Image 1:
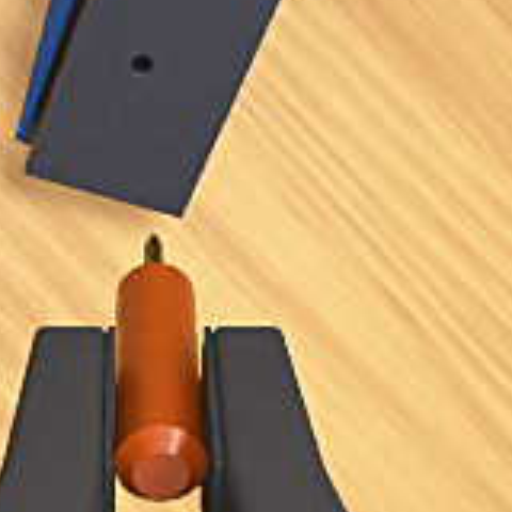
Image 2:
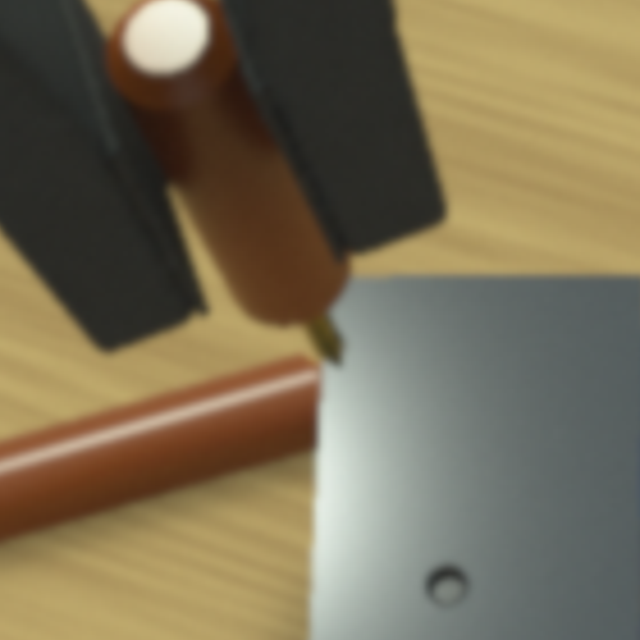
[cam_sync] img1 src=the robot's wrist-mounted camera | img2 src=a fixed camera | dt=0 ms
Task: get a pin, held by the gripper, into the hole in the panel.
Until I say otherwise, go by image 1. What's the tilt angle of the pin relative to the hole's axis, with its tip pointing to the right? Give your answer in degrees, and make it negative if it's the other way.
4
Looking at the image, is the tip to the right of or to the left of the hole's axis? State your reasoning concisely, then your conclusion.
Tip at (153, 234), hole at (142, 66)
Gap along the axis ≈ 53.3 mm
Pushed straight in, it lands at (121, 61)
Its miss has a component of 19.3 px to the left
Scale that way ≈ 6.07 px/mm
Offset = 19.3 / 6.07 = 3.2 mm
So: left
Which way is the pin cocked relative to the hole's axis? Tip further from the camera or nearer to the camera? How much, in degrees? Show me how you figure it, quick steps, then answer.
Tip at (153, 234)
50 mm back along its center line: (159, 441)
If it were straight, that would be at (197, 473)
The difference has a component of 36.1 px nearer to the camera
At about 6.85 px/mm, that's 36.1 / 6.85 = 5.3 mm
Its back end leans asin(5.3 / 50) = 6° that way, so its tip points further from the camera
So: 6° further
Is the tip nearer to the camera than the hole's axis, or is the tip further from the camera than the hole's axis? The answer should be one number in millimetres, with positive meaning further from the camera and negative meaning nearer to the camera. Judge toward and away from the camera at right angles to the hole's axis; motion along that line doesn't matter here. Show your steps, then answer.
Image 1: tip at (153, 234), hole at (142, 66)
Image 2: tip at (340, 366), hole at (446, 585)
Let g be the gap along the axis, d the offset away from image 1's camera, and s the offset to the right in image 1
s ≈ -3.2 mm
In image 1 it looks 22.4 mm out along the axis: 0.45 g + 0.9 d + 0.01 s = 22.4
In image 2 it looks 19.4 mm out along the axis: 0.35 g - 0.91 d + 0.22 s = 19.4
Solving: g = 53.1 mm, d = -1.7 mm
So: -1.7
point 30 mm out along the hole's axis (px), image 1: (160, 155)
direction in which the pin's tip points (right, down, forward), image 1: [0.00, -0.54, 0.84]
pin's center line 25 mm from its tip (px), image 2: (267, 228)
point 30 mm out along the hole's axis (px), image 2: (412, 465)
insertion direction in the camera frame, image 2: [0.17, 0.38, 0.91]
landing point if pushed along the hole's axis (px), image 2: (408, 588)
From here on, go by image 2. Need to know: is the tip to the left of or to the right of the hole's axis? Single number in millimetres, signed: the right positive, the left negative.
-3.4
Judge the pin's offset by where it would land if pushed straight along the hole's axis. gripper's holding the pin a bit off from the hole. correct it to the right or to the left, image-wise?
to the right
